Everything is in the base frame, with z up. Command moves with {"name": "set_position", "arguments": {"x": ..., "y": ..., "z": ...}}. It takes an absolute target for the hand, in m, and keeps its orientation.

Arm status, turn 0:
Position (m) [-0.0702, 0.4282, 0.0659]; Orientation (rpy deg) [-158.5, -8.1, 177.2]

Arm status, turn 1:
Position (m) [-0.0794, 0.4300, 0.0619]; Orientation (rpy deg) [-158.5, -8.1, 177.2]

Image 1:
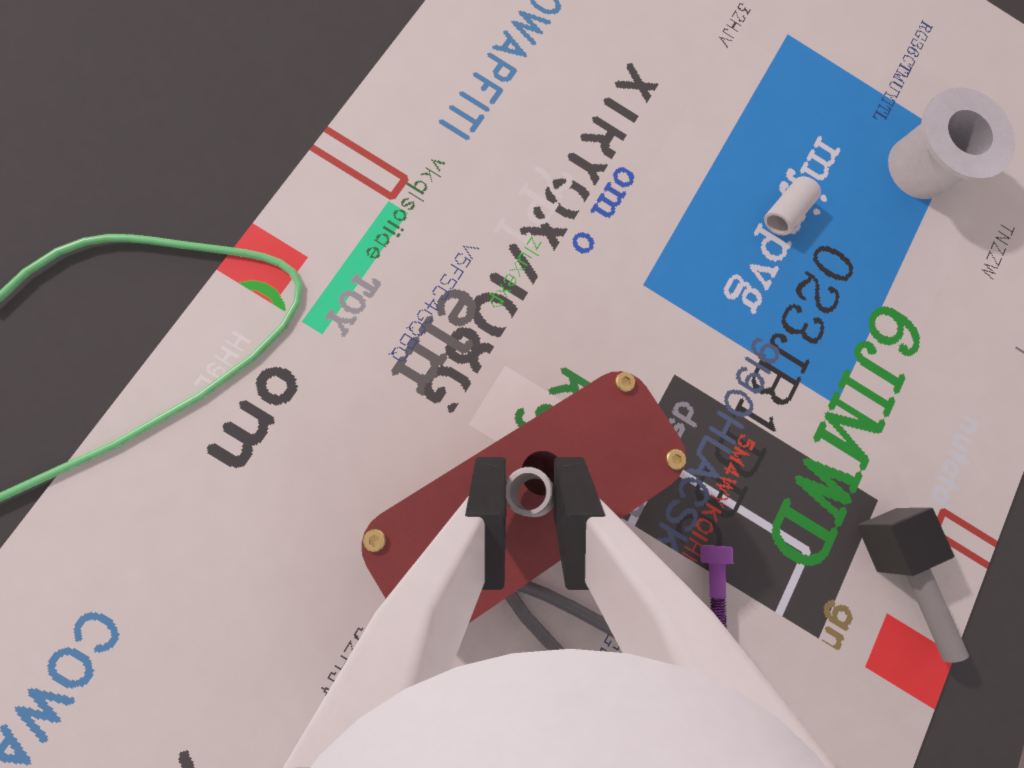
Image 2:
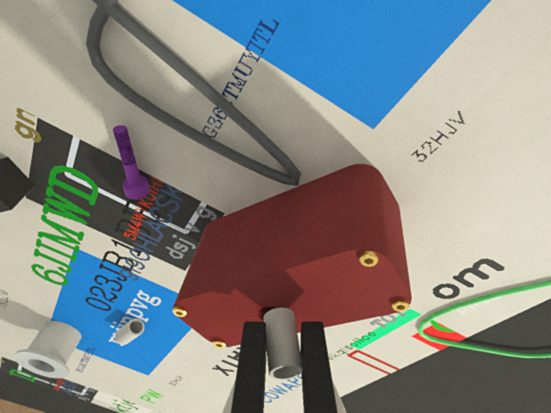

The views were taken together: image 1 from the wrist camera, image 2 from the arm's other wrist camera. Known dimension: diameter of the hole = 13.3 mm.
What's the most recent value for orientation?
[-158.5, -8.1, 177.2]
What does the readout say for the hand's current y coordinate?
0.4300
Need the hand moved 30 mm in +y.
{"name": "set_position", "arguments": {"x": -0.0794, "y": 0.4600, "z": 0.0619}}
